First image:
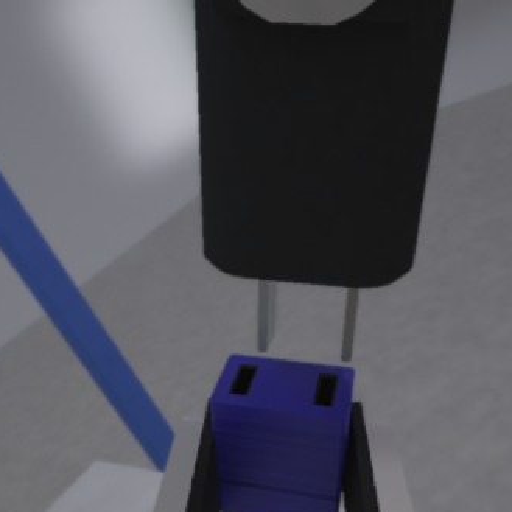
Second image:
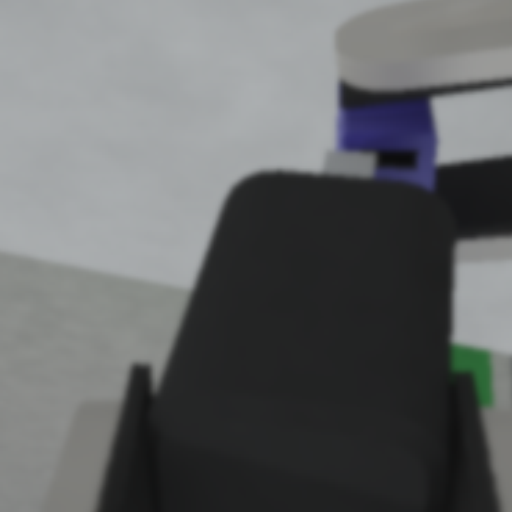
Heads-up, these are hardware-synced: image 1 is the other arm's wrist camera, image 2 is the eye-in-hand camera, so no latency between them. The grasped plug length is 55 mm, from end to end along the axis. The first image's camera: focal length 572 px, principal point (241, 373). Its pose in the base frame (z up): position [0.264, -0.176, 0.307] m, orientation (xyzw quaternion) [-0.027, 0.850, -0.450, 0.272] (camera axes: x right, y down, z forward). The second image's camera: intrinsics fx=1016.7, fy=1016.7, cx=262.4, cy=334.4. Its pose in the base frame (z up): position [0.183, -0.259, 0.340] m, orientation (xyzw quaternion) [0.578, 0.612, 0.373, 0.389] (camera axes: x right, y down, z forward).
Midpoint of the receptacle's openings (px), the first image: (284, 384)
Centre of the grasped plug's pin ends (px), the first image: (306, 348)
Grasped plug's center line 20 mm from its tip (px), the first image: (314, 219)
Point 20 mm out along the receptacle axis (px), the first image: (286, 264)
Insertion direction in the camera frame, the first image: [0.03, 0.80, 0.60]
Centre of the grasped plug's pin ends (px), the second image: (348, 197)
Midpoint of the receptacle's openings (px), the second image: (385, 200)
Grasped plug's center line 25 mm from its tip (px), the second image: (326, 314)
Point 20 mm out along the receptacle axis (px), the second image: (393, 289)
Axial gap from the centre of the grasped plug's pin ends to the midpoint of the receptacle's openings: 3.4 mm
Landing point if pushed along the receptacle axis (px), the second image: (347, 184)
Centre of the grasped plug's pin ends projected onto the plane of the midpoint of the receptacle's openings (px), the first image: (305, 365)
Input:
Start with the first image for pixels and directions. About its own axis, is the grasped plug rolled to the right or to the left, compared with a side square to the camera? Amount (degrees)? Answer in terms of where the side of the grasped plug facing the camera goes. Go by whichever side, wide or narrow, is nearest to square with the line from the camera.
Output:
8 degrees left
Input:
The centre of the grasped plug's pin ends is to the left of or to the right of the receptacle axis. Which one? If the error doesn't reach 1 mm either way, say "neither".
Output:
Right
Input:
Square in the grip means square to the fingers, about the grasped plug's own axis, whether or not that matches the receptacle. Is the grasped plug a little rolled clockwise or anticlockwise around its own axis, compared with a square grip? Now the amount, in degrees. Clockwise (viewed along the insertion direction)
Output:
1 degree clockwise
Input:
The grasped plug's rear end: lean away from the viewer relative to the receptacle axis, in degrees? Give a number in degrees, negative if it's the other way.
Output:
7
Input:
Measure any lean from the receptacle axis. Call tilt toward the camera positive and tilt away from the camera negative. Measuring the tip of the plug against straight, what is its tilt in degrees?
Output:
+7°
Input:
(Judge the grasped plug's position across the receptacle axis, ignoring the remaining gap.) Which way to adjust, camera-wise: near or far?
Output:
Near.
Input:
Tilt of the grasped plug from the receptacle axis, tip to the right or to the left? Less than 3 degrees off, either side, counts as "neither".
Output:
neither
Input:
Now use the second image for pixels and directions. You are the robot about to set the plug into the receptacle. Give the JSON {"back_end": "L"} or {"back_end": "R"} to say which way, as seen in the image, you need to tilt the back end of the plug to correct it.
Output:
{"back_end": "R"}
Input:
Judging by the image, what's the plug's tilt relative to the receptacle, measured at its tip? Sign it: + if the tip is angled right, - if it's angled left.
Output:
7°
